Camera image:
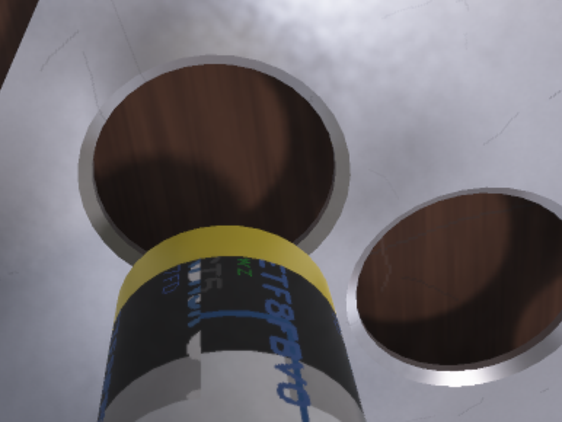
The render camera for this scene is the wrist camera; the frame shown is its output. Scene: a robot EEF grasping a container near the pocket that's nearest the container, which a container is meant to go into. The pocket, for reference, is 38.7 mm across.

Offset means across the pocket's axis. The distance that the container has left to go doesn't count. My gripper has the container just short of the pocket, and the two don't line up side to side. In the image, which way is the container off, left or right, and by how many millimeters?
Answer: Right, 0.7 mm
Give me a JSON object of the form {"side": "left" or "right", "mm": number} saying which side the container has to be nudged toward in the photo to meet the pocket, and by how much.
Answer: {"side": "left", "mm": 0.7}
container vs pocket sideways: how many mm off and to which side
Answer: 0.7 mm, right
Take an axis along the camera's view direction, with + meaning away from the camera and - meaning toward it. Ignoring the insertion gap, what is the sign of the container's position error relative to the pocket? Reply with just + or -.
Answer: +
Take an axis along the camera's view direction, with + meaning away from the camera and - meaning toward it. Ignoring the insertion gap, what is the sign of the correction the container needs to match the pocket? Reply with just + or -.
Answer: -
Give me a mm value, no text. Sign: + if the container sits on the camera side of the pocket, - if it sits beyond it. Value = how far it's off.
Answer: -16.0
